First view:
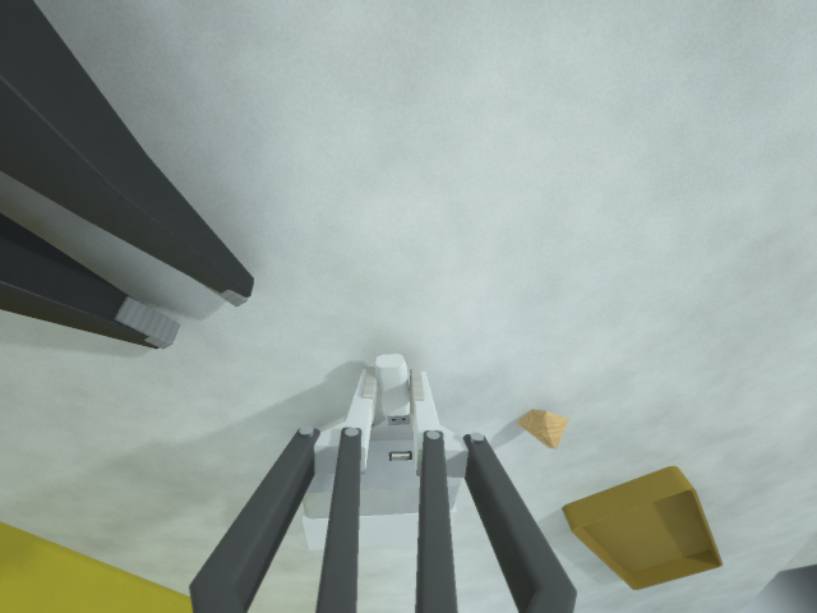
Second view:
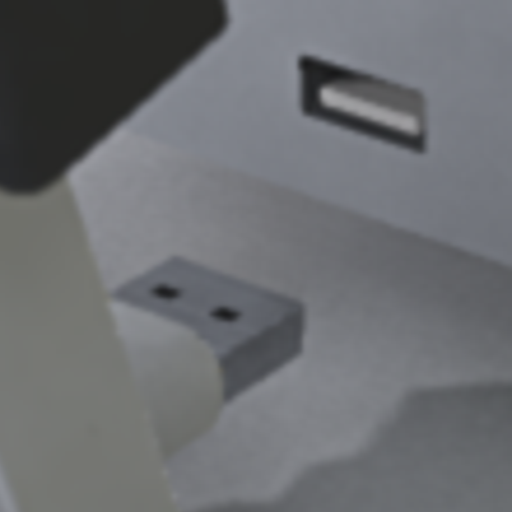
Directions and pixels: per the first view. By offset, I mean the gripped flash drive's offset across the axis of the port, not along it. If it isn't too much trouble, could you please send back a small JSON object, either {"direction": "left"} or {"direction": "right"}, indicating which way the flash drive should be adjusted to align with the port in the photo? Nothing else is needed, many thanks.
{"direction": "right"}
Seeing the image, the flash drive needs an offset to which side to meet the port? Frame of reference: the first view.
The right
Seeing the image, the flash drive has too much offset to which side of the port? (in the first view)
The left
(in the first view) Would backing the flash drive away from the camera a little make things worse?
Yes
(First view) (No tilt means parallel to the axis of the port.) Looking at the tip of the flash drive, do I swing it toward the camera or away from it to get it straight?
Toward
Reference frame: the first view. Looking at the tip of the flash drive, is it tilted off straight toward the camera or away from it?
Away
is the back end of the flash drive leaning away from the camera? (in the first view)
no
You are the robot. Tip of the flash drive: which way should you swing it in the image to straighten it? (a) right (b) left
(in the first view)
b
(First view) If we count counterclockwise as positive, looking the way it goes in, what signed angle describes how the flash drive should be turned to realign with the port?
4°
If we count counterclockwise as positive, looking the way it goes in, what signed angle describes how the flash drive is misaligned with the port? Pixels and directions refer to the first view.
-4°
